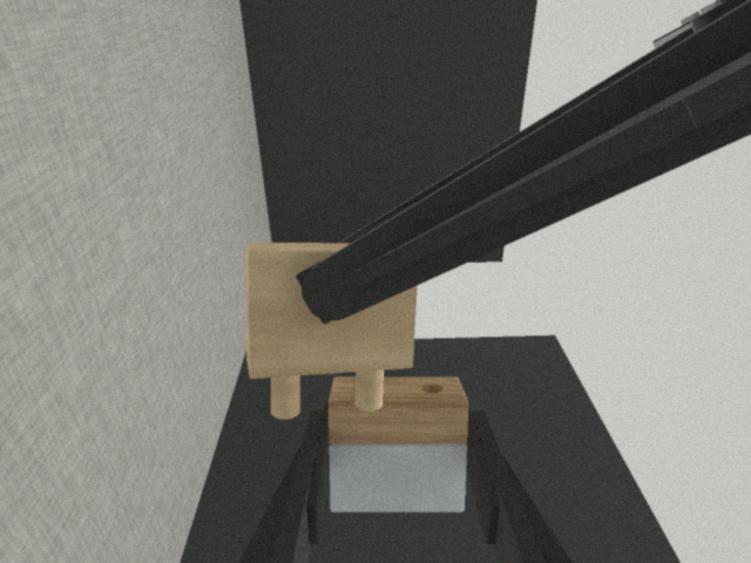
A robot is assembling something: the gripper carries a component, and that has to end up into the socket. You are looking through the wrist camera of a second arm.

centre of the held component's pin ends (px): (328, 410)
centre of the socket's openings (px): (397, 388)
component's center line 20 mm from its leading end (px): (329, 332)
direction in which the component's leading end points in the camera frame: [-0.04, 0.98, 0.20]
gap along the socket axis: 6 mm
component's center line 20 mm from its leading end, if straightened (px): (326, 332)
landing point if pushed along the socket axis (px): (328, 431)
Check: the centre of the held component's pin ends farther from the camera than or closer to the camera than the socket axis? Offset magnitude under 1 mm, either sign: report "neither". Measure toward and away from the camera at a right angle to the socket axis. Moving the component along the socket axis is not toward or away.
closer
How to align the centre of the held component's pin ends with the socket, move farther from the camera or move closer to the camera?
farther
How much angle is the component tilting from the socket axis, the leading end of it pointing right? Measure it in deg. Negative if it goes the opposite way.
-2.4
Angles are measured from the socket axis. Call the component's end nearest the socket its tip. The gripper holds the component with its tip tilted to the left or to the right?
The tip is tilted to the left.
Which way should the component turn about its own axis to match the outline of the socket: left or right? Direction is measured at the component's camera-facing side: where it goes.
left
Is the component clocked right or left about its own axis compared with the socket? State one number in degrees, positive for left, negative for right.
-16.8
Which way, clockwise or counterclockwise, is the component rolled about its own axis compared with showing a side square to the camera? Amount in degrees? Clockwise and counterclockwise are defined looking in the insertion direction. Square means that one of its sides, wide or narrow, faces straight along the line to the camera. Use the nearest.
11.8 deg counterclockwise
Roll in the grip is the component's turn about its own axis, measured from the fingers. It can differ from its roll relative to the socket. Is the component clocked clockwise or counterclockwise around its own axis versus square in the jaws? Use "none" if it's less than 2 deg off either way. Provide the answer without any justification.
counterclockwise
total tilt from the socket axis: 2.4 deg
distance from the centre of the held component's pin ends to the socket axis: 33 mm
